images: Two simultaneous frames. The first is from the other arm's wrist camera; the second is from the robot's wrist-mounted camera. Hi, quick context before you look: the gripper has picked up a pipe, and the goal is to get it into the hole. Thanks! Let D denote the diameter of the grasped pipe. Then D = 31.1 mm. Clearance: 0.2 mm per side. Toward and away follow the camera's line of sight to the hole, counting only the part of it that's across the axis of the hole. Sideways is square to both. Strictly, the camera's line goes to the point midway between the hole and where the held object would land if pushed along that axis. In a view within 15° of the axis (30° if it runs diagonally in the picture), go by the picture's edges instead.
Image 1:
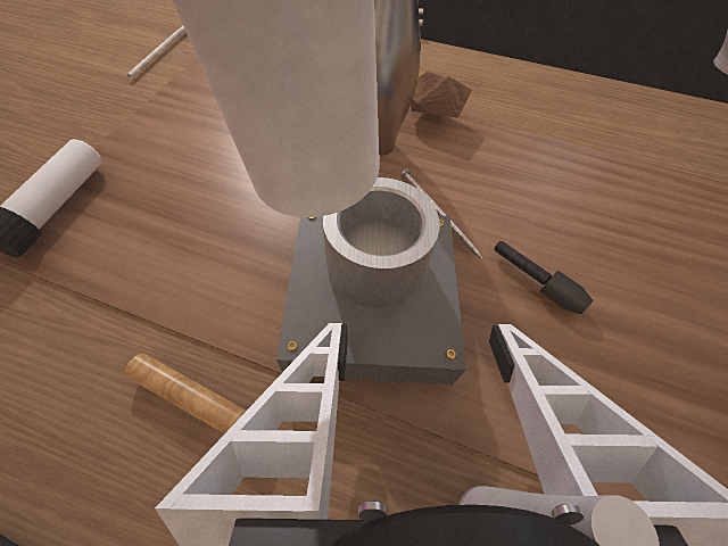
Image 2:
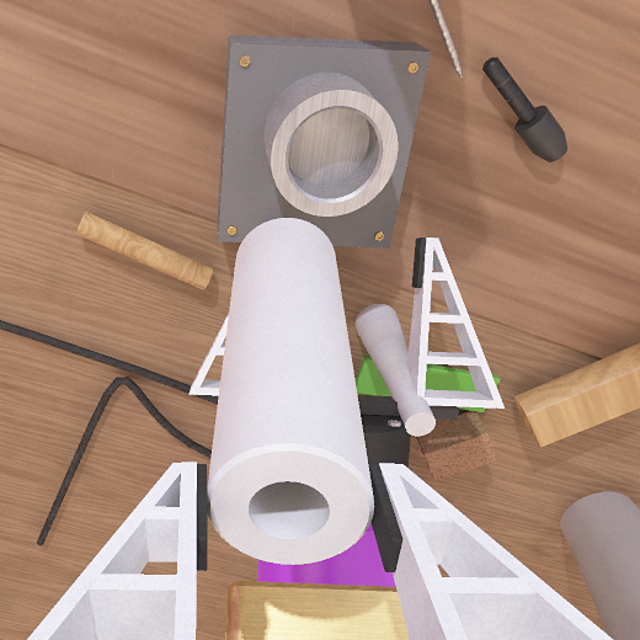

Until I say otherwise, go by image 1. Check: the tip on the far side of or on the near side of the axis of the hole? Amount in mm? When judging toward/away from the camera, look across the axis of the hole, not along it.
near side, 21 mm

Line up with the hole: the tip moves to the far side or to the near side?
far side

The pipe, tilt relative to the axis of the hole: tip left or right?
right

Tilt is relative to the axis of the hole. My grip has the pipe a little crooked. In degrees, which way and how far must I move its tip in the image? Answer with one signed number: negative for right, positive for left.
5°

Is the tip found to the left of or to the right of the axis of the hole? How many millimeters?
left, 20 mm
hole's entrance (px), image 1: [381, 219]
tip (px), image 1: [315, 168]
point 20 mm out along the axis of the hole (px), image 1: [385, 179]
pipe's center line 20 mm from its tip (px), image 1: [298, 91]
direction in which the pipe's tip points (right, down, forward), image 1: [0.06, 0.52, 0.85]
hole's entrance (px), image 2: [333, 156]
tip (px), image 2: [285, 265]
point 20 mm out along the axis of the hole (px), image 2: [343, 174]
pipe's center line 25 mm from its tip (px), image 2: [285, 303]
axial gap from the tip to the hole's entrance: 44 mm
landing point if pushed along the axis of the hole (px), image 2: [272, 214]
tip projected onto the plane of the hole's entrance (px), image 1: [325, 265]
